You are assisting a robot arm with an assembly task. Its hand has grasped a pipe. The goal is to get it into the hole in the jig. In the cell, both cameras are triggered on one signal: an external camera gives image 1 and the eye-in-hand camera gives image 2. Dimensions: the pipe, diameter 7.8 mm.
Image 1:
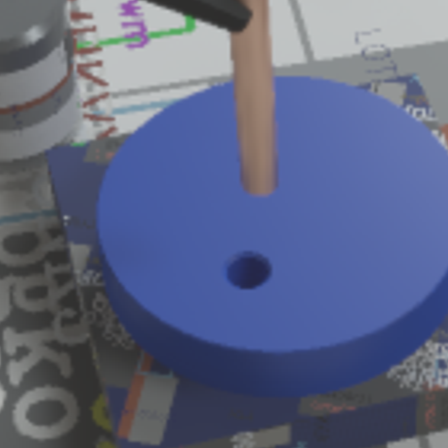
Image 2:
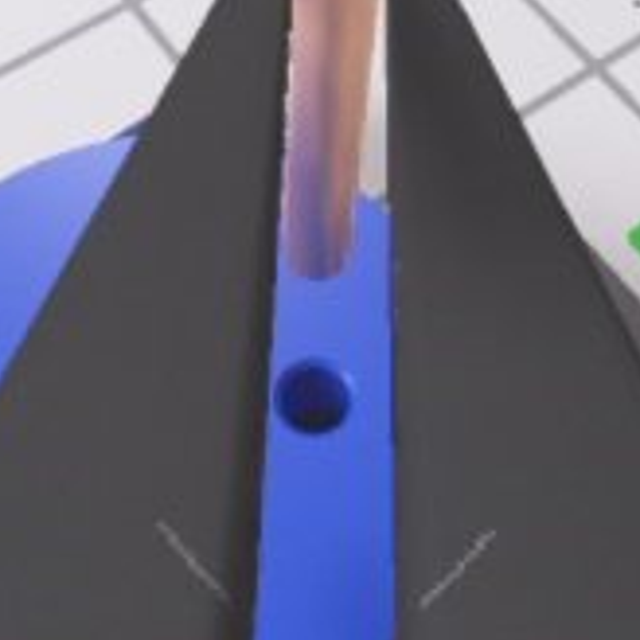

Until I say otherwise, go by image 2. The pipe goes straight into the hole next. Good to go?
No. Swing the pipe's top 2 degrees to the left, pivoting on its leading end. Shift the pipe 4.0 mm toward the viewer. Then guide it straight in.
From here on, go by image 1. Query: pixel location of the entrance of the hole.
x=247, y=270
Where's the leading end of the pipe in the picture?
x=260, y=181
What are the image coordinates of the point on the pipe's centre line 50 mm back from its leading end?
x=248, y=9
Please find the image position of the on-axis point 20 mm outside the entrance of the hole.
x=244, y=209
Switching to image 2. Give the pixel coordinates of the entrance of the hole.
x=315, y=397
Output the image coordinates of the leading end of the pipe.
x=316, y=250
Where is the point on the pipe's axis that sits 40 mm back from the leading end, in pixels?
x=333, y=41
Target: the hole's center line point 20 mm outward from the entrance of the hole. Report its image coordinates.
x=316, y=325
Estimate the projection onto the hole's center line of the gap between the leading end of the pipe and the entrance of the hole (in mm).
30.6 mm
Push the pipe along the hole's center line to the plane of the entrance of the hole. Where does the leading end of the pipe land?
x=315, y=367
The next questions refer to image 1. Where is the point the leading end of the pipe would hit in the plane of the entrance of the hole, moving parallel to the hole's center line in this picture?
x=264, y=276
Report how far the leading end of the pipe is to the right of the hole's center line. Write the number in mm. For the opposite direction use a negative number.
3.5
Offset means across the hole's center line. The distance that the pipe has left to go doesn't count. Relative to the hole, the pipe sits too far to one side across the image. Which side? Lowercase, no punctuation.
right
